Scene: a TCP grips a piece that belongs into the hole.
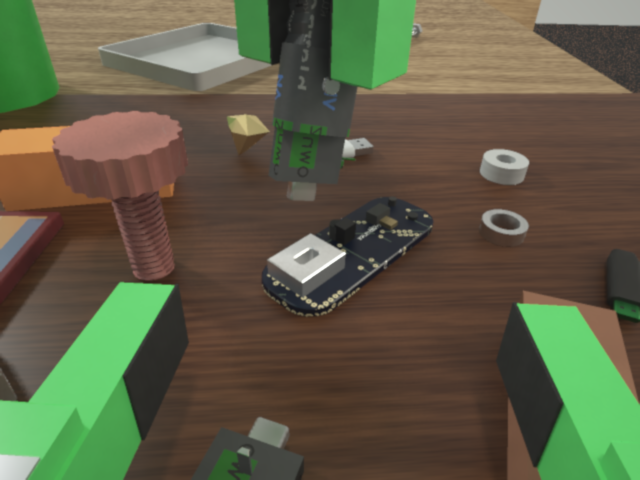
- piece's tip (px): [300, 198]
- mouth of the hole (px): [306, 255]
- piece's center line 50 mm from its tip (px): [325, 35]
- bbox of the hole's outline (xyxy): [292, 247, 320, 264]
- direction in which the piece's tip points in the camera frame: [-0.17, 0.93, 0.32]
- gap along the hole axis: 25.7 mm
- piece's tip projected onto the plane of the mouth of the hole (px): [301, 259]
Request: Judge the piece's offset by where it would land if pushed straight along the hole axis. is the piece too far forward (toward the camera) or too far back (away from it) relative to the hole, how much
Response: too far forward, 2.3 mm
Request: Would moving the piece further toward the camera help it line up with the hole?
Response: No
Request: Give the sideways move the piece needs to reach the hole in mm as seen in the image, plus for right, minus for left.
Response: +2.1 mm
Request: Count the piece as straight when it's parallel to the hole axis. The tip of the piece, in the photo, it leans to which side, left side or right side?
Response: left
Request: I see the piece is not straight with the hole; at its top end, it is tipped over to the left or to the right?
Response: It is tipped to the right.
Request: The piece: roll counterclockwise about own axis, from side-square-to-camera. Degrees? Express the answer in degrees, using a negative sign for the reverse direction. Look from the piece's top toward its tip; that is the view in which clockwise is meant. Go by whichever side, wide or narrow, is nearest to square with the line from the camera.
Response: 27
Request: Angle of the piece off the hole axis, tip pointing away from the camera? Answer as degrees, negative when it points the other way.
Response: -17
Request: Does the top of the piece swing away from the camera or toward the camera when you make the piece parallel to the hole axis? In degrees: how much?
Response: toward, 17°
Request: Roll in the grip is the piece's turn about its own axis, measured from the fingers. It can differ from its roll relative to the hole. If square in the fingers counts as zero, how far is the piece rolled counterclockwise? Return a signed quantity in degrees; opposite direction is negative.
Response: -28
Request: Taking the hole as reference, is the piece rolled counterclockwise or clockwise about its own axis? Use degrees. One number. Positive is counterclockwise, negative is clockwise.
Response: -22
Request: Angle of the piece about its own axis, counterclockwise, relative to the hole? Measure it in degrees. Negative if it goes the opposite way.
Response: -22
